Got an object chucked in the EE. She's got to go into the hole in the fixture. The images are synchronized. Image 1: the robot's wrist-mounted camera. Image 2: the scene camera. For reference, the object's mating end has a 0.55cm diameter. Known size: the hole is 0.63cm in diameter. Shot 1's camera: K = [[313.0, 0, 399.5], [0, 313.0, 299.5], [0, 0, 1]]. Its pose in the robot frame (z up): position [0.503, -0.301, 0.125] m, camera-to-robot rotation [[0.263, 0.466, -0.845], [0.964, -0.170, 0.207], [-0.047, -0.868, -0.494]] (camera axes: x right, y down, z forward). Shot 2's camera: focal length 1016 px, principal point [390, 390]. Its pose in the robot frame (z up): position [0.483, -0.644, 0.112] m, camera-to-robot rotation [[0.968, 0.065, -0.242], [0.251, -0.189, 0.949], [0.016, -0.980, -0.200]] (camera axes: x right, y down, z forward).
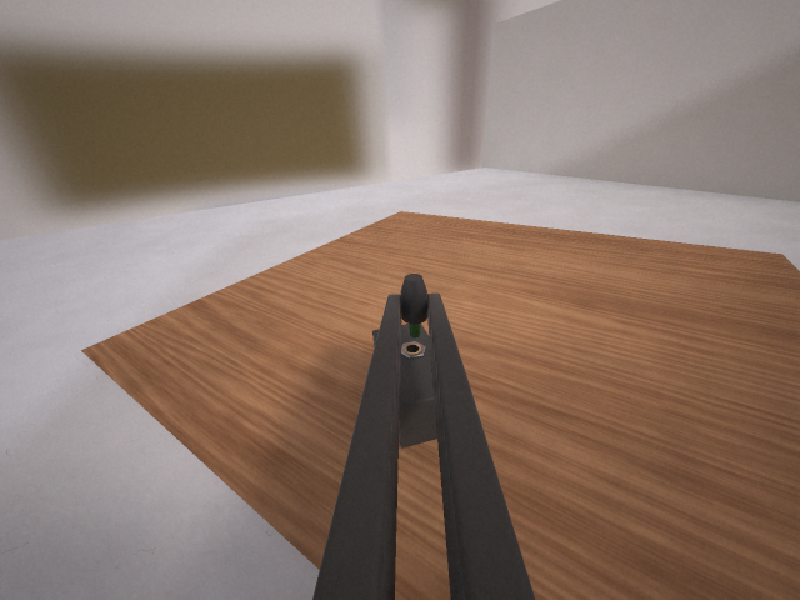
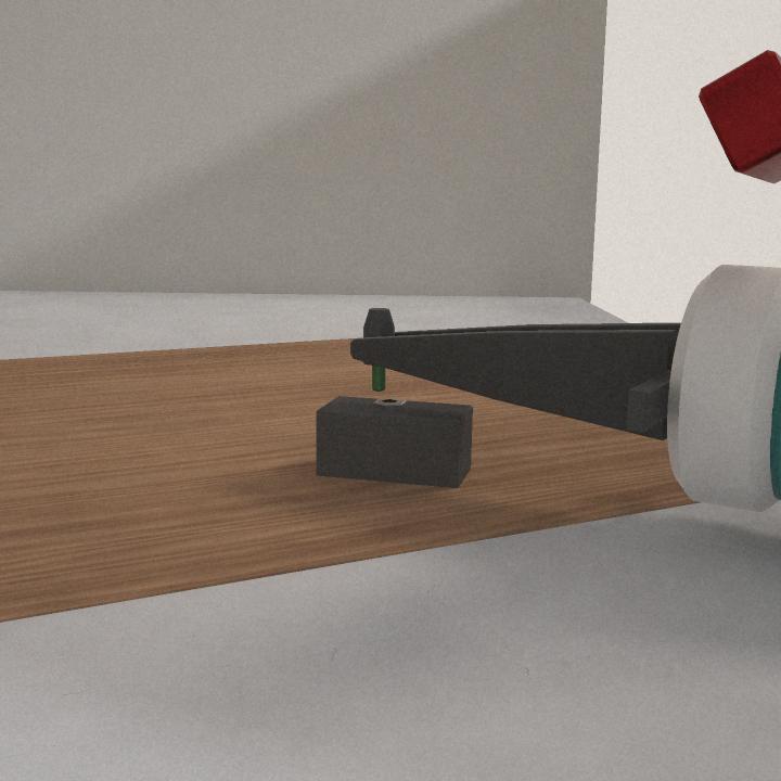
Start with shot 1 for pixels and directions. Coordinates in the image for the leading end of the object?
[415, 335]
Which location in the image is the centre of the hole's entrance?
[412, 348]
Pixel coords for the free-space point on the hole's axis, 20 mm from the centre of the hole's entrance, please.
[411, 314]
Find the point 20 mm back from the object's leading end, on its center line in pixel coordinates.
[414, 301]
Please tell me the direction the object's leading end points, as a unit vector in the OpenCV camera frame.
[0.05, 0.87, 0.49]
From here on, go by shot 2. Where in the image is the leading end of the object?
[378, 390]
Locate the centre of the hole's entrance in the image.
[389, 401]
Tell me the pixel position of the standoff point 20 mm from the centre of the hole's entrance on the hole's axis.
[390, 350]
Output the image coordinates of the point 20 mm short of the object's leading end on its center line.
[379, 340]
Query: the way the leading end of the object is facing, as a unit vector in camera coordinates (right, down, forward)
[-0.01, 0.98, 0.20]
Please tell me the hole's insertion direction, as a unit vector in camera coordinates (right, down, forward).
[-0.02, 0.98, 0.20]
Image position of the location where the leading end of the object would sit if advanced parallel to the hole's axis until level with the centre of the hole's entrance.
[378, 398]
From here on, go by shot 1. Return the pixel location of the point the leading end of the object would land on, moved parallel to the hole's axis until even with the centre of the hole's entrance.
[415, 341]
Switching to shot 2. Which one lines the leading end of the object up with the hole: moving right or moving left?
Right
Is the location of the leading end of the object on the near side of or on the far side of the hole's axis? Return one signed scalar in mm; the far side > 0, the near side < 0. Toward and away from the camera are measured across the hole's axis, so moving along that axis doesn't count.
4.3
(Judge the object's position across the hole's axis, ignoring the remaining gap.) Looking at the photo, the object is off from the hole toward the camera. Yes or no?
No
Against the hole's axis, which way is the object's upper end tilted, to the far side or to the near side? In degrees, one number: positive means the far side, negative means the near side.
0
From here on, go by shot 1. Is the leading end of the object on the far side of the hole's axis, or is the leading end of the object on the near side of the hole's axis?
Far side
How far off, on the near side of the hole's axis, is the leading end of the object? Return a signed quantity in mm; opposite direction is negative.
-5.9
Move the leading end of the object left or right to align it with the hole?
Left
